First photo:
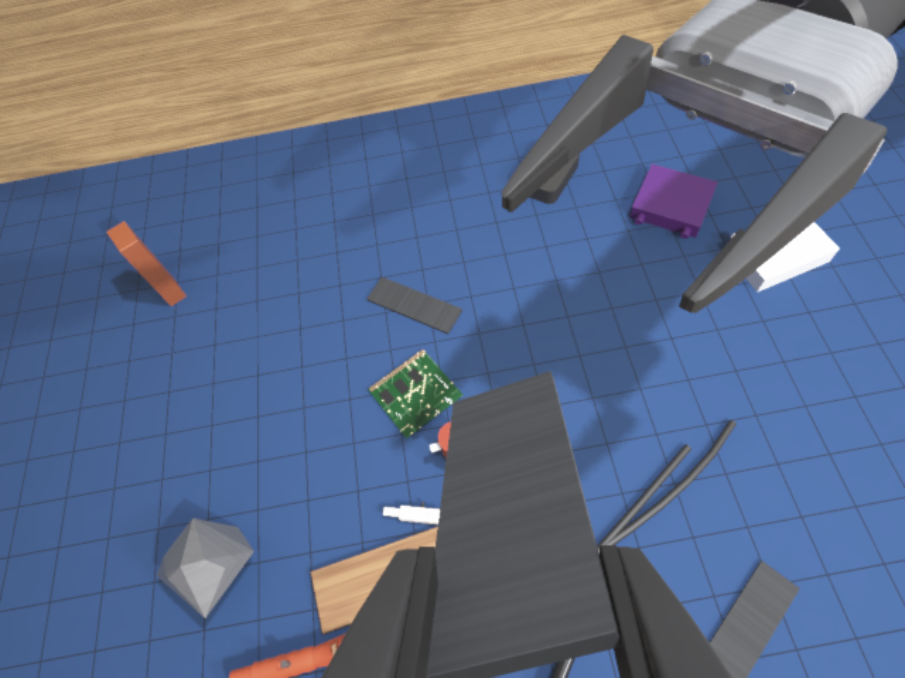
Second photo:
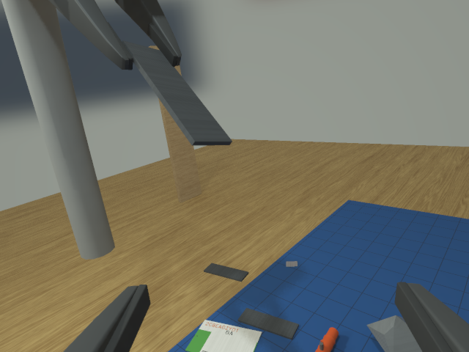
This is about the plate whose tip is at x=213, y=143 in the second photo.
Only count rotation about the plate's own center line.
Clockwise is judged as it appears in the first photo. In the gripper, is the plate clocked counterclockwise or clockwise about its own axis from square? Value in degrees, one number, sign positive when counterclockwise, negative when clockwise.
17
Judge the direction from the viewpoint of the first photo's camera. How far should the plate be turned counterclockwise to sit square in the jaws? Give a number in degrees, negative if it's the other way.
-17
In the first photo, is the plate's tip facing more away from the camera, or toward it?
away
